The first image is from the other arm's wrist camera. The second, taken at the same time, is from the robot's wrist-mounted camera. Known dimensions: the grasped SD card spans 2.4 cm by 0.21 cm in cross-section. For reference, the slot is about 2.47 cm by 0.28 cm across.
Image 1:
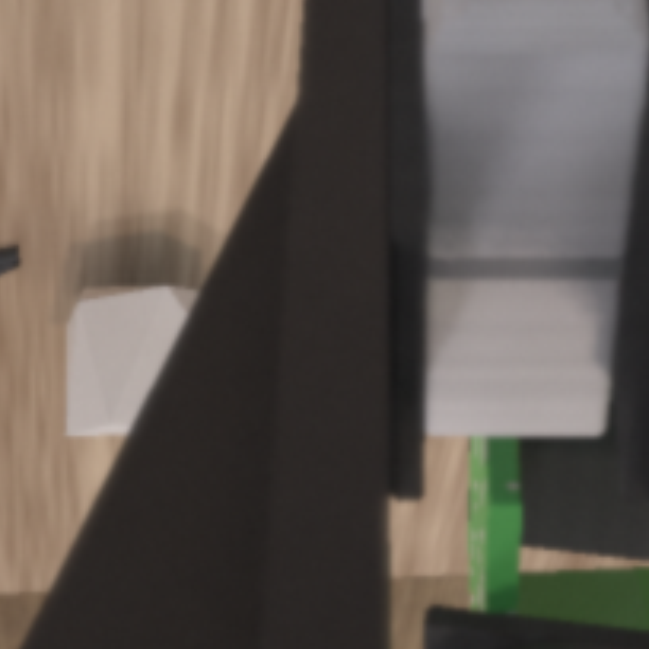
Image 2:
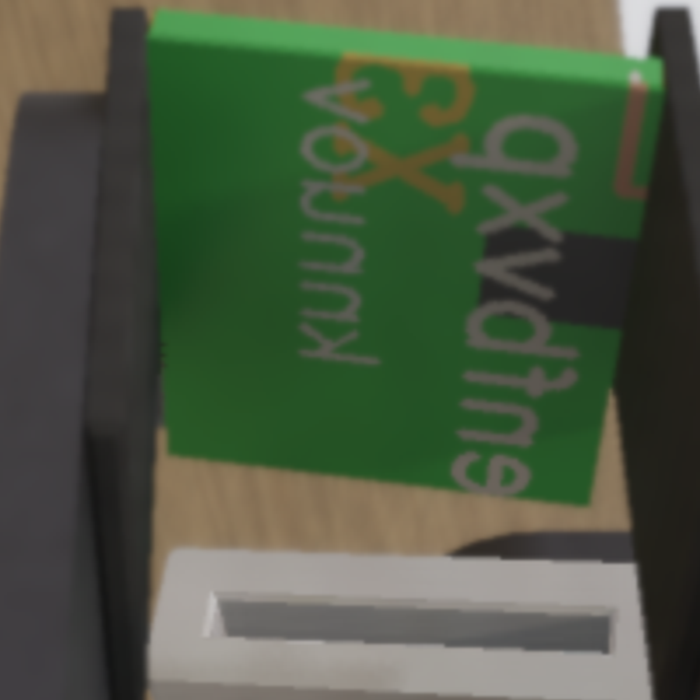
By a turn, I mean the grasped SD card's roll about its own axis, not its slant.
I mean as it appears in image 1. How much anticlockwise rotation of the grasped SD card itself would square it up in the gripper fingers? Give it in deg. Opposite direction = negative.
-9
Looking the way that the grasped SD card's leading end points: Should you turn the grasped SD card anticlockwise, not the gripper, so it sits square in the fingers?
yes
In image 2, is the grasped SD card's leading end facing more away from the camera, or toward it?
away
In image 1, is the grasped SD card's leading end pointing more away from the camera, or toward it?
toward
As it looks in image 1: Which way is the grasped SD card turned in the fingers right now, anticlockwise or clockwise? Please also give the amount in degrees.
9° anticlockwise
